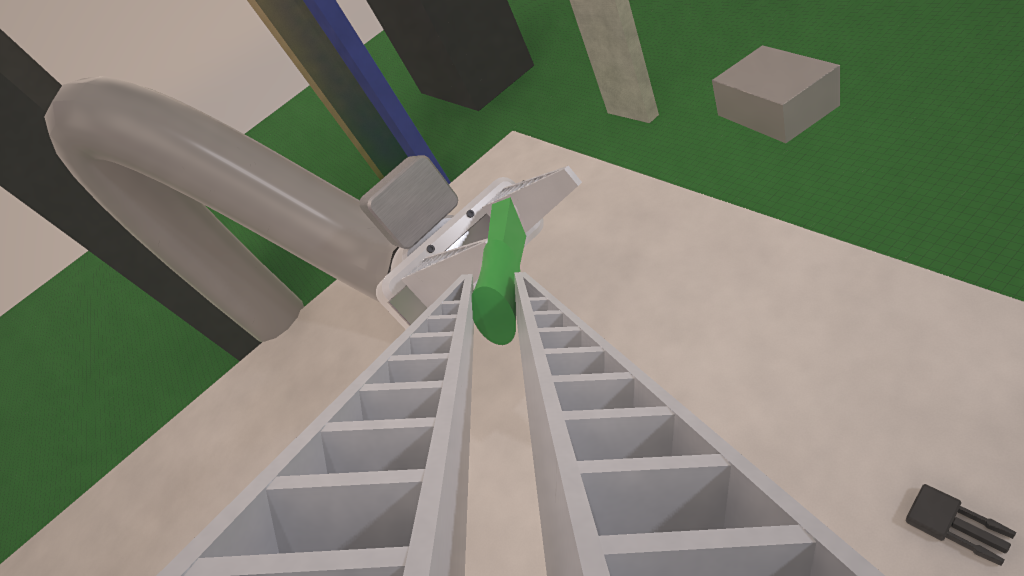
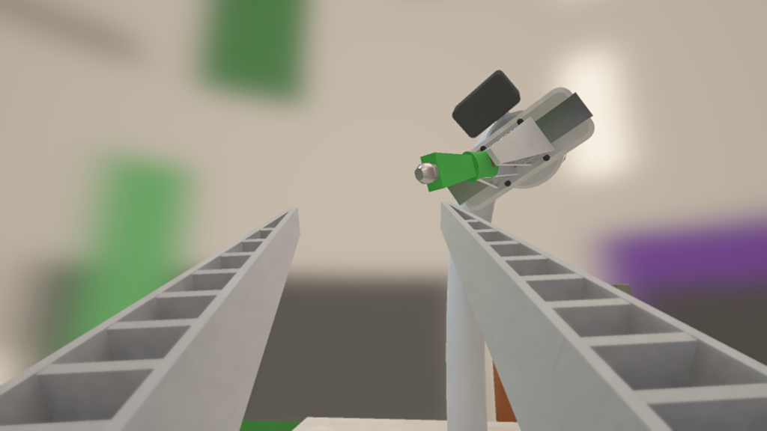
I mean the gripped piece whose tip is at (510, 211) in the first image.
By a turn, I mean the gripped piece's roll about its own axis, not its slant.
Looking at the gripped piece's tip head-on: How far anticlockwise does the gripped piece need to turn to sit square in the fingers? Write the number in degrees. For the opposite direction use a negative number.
21

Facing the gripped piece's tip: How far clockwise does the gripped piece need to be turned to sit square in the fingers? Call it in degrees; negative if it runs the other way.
-21
